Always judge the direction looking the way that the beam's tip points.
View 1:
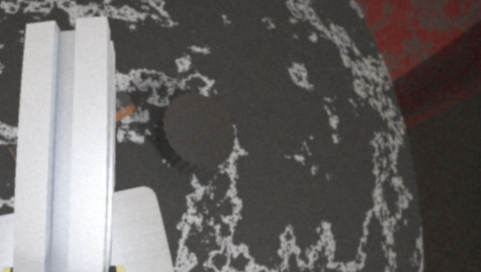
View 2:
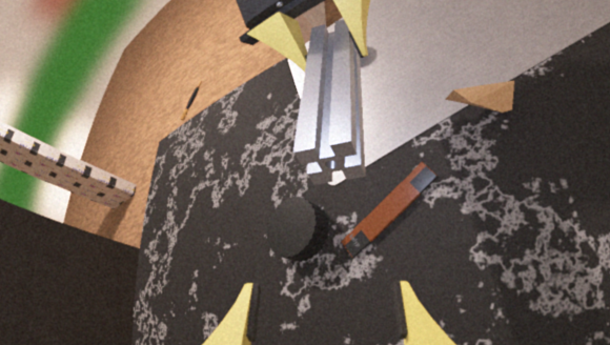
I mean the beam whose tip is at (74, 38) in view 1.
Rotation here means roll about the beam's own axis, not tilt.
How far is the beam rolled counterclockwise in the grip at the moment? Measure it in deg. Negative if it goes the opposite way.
+14.3
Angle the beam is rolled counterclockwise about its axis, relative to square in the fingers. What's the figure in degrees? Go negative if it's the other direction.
+14.3
